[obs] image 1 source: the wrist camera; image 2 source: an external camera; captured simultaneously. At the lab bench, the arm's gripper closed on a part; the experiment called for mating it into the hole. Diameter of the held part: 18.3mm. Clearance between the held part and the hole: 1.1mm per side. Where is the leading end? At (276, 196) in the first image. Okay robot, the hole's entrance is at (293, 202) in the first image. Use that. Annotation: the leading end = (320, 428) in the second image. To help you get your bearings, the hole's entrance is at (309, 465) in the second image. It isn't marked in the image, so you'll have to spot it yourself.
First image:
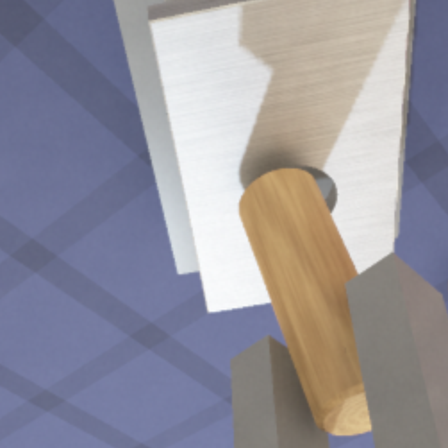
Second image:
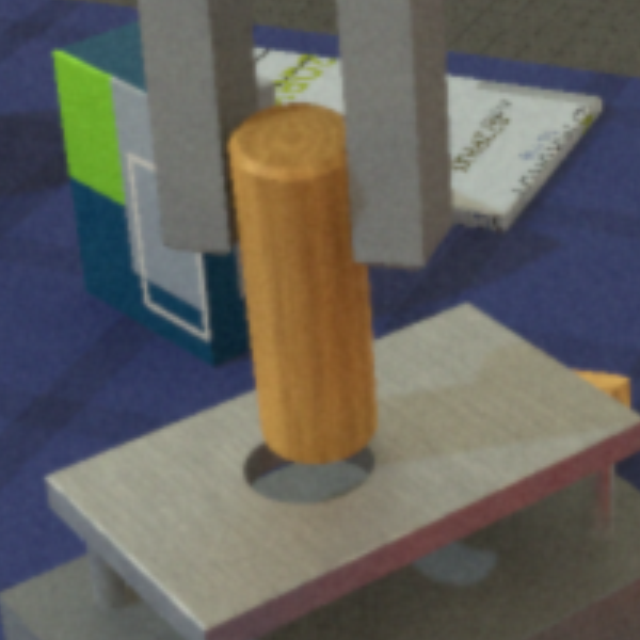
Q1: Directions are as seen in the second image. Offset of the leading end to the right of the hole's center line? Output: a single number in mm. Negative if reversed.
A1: +2.2
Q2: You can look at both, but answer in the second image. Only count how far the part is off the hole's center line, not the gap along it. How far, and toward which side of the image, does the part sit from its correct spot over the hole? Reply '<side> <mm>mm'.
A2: right 2.2mm
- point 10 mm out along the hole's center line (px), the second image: (304, 411)
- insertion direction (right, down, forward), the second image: [0.01, 0.88, 0.47]
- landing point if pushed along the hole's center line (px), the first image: (274, 188)
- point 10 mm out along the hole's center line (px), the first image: (300, 232)
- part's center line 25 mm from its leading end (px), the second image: (309, 307)
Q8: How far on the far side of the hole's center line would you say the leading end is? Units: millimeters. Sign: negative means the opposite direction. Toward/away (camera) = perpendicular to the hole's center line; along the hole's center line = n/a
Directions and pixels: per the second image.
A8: +5.9
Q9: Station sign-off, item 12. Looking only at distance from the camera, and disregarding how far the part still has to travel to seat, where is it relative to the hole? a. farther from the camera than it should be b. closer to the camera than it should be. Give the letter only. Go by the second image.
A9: a
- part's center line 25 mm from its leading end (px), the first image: (311, 281)
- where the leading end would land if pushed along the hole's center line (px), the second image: (321, 442)
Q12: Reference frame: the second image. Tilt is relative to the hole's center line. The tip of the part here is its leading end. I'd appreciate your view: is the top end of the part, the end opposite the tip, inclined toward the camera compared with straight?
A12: Yes
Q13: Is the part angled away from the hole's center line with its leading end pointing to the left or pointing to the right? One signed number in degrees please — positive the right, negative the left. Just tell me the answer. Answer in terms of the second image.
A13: +0.5
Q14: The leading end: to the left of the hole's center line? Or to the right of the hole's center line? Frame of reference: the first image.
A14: left
